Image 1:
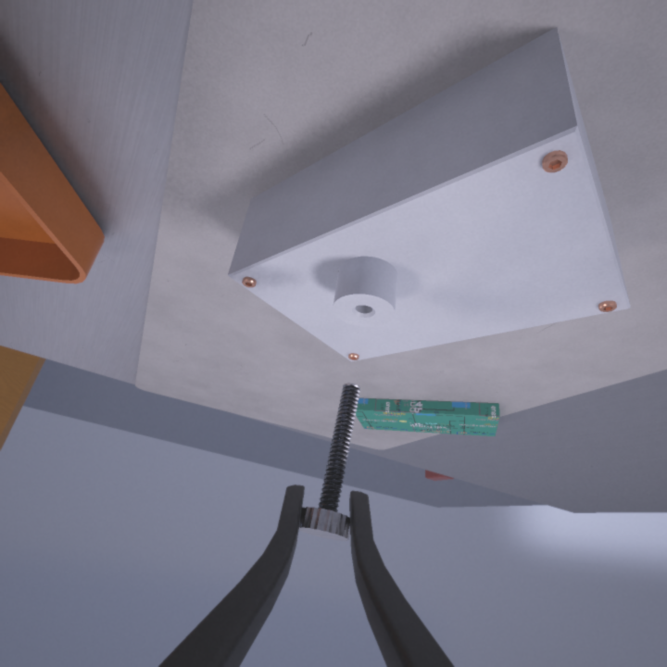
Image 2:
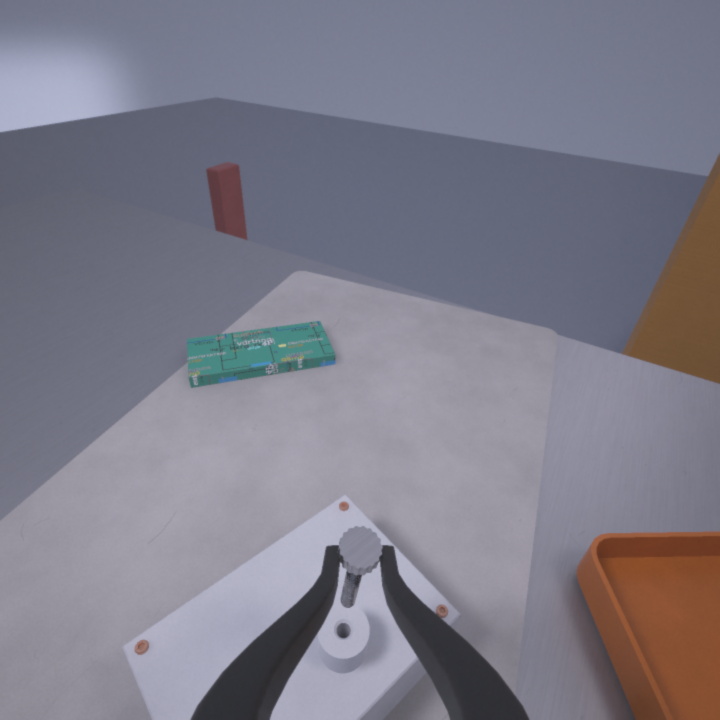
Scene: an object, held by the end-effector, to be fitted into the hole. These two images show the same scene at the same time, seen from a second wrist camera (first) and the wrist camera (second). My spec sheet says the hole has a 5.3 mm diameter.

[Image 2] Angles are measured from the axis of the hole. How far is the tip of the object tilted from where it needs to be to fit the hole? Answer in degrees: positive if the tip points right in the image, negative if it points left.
-4.2°

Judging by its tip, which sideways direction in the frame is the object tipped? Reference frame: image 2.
Left

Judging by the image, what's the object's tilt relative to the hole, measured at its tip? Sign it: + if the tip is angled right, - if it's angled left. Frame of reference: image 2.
-4.2°

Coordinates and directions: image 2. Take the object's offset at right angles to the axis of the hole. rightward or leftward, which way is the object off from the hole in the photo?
rightward

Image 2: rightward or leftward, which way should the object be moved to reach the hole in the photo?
leftward

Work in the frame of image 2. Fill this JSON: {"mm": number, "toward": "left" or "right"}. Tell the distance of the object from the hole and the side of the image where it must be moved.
{"mm": 1, "toward": "left"}

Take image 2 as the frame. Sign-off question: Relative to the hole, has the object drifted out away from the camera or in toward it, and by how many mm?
In toward the camera, 1 mm

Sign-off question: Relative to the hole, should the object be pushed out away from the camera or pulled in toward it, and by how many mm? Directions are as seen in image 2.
Out away from the camera, 1 mm

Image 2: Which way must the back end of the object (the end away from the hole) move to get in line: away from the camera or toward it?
Away from the camera

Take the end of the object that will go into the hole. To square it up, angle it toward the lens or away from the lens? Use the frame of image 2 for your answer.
Toward the lens
